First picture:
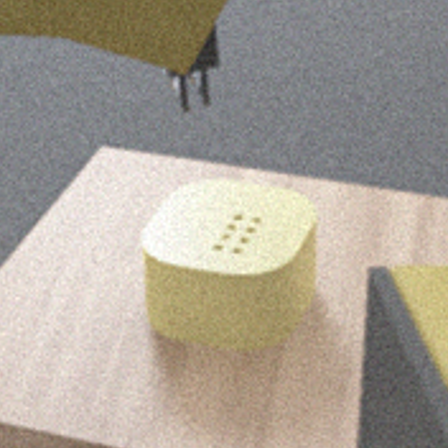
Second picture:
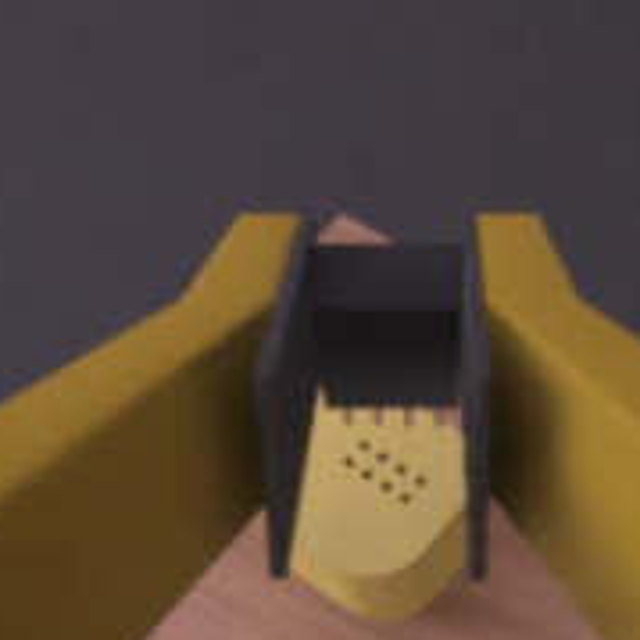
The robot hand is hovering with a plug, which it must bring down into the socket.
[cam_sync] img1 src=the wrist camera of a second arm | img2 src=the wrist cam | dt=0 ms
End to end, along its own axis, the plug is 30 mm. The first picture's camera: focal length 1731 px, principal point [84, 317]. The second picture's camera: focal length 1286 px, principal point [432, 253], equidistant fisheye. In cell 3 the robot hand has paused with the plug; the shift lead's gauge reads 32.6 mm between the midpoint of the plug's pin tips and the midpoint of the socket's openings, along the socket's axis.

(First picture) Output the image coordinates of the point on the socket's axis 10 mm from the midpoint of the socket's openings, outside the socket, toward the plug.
[236, 184]

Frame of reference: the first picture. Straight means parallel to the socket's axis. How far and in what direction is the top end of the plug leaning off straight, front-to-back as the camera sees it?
8° toward the camera

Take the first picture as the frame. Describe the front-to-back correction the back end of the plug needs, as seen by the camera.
Leaning away from the camera

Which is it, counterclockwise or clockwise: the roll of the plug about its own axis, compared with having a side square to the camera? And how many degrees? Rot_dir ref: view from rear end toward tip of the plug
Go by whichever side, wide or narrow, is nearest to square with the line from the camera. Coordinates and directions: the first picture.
counterclockwise, 14°

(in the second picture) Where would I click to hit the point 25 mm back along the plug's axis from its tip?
[388, 299]

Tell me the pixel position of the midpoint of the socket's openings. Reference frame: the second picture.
[385, 471]

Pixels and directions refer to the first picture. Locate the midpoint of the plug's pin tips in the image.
[185, 89]

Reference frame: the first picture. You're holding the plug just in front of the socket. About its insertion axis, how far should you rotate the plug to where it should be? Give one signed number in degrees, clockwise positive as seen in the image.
+38°

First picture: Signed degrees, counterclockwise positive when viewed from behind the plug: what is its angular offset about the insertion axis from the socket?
+38

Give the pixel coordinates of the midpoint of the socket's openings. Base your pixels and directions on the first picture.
[237, 233]

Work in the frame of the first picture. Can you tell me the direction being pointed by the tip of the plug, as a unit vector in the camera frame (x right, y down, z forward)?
[0.13, 0.74, 0.66]

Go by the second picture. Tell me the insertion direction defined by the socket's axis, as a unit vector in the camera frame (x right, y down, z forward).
[0.11, 0.63, 0.77]

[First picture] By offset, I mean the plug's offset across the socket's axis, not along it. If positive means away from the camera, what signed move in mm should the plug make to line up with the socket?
+9 mm

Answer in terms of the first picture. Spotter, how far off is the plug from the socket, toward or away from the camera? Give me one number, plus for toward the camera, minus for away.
+9 mm

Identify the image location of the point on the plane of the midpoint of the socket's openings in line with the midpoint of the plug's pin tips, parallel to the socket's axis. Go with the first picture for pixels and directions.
[192, 261]

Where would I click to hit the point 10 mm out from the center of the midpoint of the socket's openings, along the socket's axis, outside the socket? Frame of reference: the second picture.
[375, 435]

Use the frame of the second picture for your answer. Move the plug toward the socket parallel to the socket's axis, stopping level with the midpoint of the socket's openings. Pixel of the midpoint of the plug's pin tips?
[424, 532]

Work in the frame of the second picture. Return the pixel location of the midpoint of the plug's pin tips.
[393, 409]

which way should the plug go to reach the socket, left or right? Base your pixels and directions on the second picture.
left

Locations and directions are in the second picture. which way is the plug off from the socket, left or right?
right

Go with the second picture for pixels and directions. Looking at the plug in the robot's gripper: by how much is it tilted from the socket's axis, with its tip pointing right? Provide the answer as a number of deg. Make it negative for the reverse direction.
-5

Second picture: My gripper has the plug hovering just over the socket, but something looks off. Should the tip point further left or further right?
Further right.
